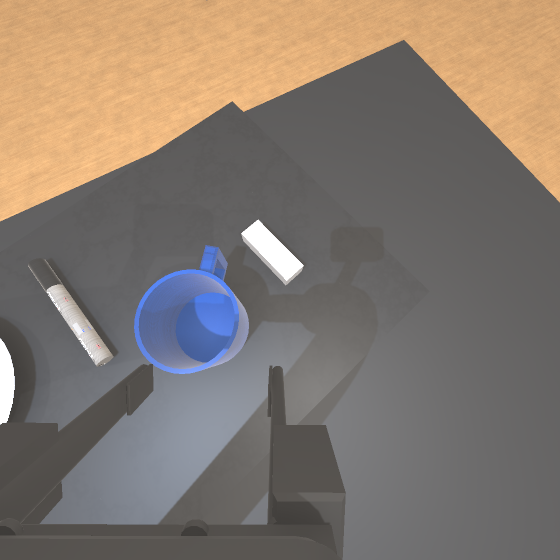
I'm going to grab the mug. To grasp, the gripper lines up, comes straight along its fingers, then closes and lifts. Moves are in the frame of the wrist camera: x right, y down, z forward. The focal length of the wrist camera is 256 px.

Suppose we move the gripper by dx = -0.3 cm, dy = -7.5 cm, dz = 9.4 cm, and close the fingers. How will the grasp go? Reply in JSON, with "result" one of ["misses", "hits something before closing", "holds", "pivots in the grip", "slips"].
{"result": "misses"}
